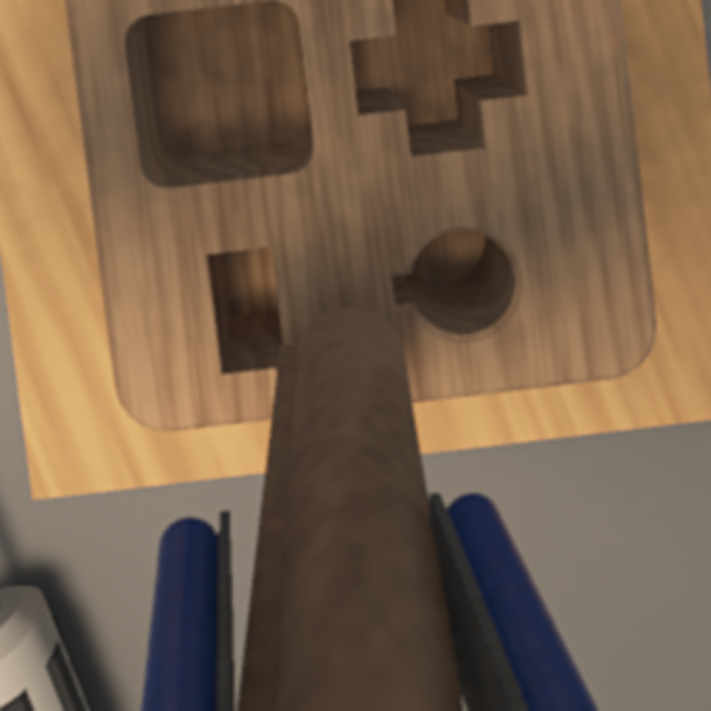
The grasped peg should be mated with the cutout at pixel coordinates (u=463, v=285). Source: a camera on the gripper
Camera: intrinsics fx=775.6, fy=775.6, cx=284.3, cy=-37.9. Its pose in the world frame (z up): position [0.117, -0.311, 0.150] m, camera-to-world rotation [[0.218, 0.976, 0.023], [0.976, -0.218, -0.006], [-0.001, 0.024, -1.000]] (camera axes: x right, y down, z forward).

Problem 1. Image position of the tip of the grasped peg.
[350, 355]

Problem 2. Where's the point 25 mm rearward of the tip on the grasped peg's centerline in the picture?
[355, 472]

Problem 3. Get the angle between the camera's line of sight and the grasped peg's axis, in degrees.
30

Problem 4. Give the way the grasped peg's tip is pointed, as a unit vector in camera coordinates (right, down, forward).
[0.06, -0.06, 1.00]

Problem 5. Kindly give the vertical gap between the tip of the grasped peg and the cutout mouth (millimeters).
1.9

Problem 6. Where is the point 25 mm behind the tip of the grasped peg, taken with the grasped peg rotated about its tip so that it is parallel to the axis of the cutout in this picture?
[368, 465]

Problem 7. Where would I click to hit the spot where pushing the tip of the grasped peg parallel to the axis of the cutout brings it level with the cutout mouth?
[349, 348]

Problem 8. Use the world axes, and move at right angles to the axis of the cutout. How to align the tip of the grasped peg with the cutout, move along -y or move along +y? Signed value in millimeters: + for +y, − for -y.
19.4

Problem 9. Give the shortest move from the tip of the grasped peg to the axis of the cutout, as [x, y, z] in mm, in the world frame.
[-5.9, 19.4, 0.0]

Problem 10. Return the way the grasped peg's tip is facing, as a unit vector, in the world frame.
[-0.03, 0.07, -1.00]

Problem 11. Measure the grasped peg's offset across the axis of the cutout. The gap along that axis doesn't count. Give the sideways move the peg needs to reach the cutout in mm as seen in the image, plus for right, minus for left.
+19.9 mm

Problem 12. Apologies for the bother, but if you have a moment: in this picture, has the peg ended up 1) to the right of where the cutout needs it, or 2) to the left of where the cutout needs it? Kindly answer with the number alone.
2

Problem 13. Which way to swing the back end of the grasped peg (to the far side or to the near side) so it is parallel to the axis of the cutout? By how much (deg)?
1° to the near side

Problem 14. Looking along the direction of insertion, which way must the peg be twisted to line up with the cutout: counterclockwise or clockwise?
counterclockwise

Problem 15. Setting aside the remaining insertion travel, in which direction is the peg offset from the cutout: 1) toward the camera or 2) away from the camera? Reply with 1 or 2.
2

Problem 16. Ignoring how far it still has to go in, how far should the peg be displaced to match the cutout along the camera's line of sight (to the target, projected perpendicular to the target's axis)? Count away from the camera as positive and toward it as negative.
-4.1 mm

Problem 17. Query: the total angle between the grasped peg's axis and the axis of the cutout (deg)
4
